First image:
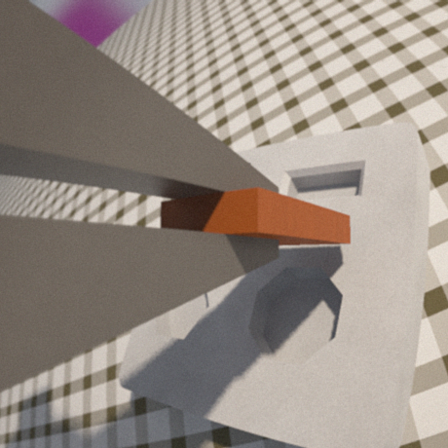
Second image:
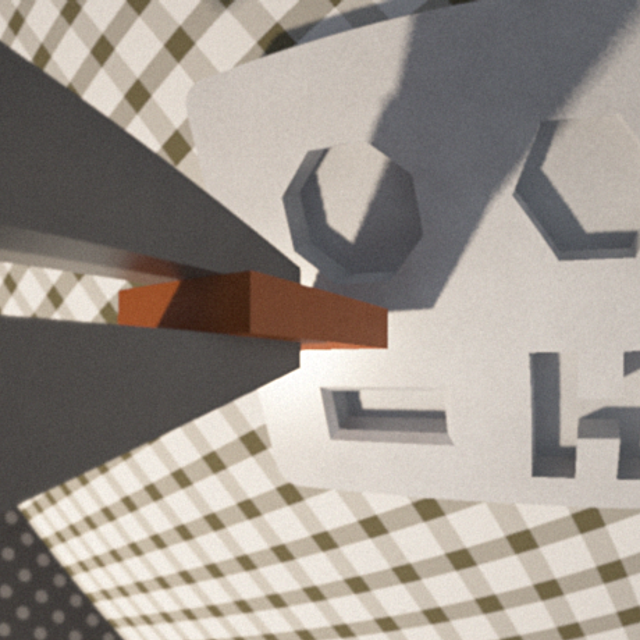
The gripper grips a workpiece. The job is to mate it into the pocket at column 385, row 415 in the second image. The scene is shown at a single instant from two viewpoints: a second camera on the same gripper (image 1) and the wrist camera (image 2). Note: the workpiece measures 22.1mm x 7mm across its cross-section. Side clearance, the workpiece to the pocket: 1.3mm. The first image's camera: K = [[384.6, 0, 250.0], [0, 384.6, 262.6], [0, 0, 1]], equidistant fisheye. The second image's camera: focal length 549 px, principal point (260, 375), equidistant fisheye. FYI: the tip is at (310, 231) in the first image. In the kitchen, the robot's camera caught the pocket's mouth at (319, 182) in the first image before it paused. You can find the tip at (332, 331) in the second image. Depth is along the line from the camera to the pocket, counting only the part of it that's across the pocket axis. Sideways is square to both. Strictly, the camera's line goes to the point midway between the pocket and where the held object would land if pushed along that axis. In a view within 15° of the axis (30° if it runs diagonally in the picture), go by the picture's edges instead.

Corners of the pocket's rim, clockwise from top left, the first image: (288, 174), (359, 165), (356, 191), (282, 199)
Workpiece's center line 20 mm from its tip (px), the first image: (269, 224)
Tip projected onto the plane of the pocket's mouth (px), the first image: (322, 245)
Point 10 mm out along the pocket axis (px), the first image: (305, 162)
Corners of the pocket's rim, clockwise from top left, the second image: (328, 394), (441, 395), (445, 437), (335, 433)
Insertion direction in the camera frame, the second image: [0.50, -0.41, 0.76]
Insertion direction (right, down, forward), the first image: [0.54, 0.41, 0.73]
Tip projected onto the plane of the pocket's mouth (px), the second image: (347, 317)
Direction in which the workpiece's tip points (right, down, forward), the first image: [0.57, 0.00, 0.82]
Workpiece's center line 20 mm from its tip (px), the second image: (271, 322)

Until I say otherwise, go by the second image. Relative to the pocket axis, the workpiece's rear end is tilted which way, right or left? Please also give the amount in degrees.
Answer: 18° left

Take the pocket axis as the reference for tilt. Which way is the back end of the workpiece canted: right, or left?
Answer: It's canted left.

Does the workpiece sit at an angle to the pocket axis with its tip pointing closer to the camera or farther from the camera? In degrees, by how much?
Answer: 17° farther

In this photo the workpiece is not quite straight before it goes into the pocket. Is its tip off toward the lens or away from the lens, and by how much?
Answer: Away from the lens, 17°
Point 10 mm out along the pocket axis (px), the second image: (369, 440)

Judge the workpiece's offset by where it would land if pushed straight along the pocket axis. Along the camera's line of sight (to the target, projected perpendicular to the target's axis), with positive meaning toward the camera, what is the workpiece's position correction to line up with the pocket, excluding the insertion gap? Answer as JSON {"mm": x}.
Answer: {"mm": -11.8}

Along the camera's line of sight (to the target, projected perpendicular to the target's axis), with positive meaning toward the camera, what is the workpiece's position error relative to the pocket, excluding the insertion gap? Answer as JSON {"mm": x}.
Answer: {"mm": 11.8}

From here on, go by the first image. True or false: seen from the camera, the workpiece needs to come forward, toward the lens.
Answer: False
